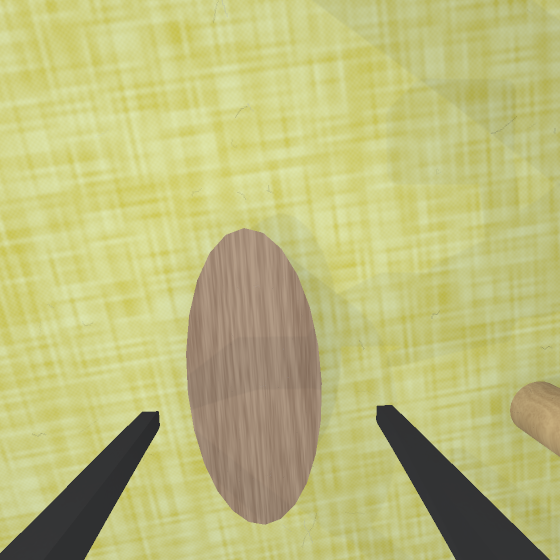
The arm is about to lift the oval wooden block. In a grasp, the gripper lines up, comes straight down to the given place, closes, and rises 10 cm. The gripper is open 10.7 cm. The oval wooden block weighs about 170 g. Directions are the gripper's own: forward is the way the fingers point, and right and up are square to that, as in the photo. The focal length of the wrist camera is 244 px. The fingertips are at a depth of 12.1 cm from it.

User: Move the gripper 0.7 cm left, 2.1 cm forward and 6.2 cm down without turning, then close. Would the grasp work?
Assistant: No

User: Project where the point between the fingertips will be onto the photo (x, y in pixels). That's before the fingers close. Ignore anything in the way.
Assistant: (258, 488)

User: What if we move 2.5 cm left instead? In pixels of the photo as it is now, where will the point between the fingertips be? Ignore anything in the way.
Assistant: (218, 416)
